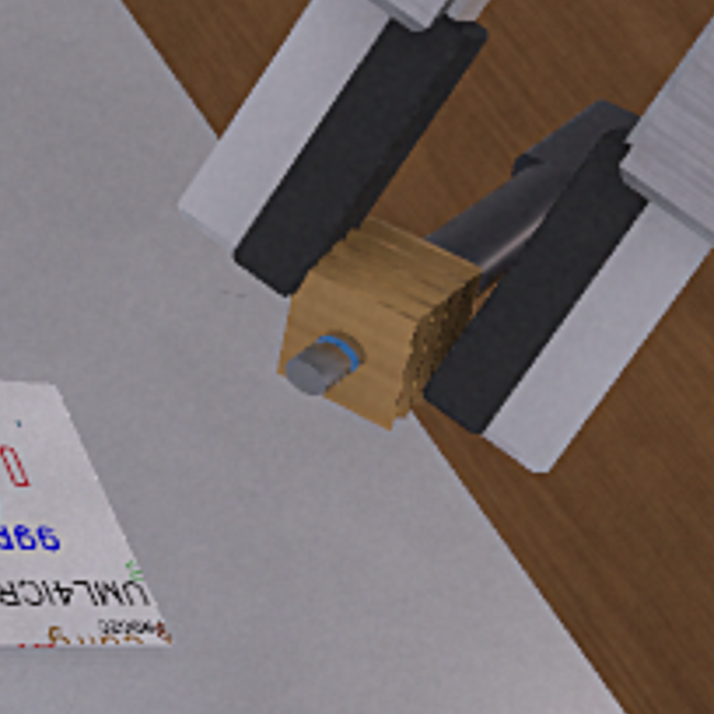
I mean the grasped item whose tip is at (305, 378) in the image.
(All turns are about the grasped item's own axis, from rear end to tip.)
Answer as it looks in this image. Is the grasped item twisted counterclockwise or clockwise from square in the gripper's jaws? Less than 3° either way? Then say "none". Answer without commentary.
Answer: counterclockwise
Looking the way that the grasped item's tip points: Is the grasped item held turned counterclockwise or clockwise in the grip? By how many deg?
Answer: clockwise, 17°
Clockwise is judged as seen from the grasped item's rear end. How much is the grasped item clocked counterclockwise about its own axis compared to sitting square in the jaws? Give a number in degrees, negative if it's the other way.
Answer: -17
